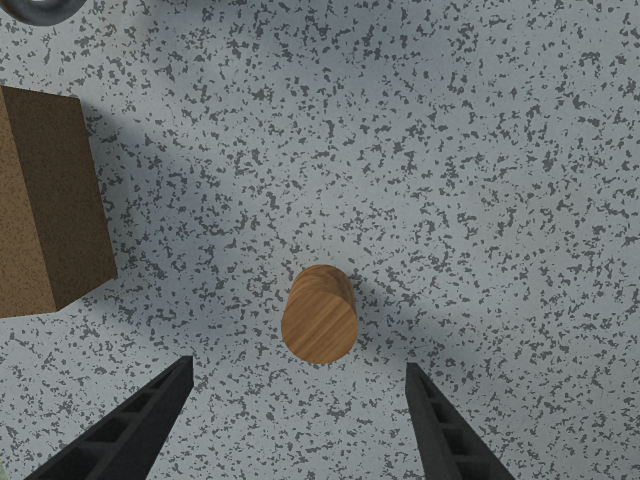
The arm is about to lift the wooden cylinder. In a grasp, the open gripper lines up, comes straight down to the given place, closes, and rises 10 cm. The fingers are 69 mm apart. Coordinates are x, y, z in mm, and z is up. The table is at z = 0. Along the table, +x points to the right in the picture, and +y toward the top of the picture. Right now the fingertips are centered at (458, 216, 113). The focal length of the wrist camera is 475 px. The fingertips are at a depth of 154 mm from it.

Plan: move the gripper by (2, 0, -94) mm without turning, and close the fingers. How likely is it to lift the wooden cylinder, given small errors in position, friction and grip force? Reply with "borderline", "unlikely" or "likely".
likely

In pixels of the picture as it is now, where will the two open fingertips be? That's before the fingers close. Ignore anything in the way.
(250, 285) and (383, 289)

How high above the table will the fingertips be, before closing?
19 mm

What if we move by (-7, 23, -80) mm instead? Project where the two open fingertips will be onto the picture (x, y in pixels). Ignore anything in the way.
(224, 248) and (368, 252)

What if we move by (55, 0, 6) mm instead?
(362, 382) and (588, 389)
